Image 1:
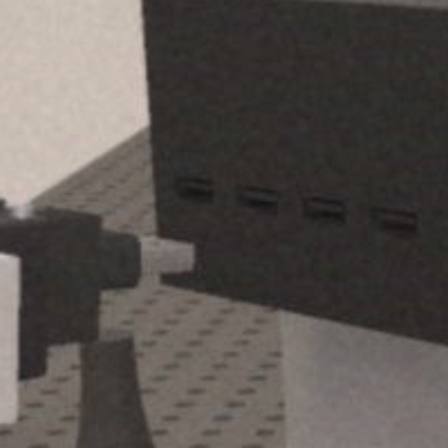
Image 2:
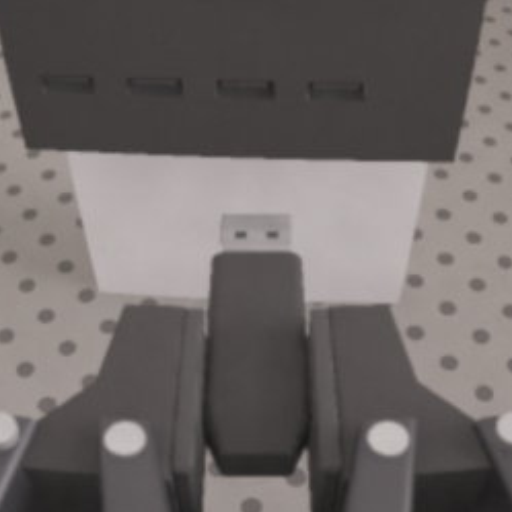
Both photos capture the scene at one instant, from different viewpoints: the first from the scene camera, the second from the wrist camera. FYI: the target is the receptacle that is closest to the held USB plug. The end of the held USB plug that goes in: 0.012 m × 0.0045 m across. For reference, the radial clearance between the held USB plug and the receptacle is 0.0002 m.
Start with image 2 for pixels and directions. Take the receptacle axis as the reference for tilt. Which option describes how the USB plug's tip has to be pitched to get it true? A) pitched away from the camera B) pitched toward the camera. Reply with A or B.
B

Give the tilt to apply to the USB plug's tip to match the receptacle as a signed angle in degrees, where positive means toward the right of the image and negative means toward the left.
+2°

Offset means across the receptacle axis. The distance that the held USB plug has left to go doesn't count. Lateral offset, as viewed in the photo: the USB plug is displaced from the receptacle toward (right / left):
Right

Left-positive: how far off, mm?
-4.2 mm

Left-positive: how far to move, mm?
4.2 mm
